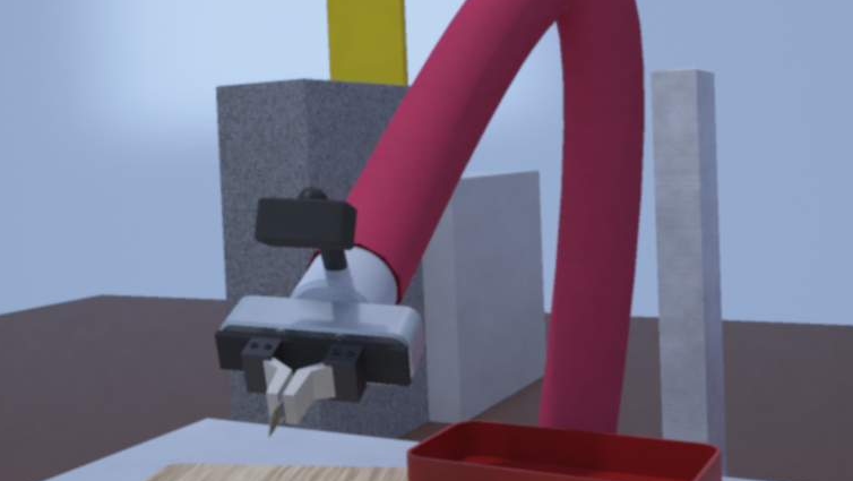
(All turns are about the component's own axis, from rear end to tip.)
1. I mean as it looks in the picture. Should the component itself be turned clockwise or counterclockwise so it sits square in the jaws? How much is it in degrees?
Counterclockwise, 12°

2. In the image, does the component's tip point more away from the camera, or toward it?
Toward
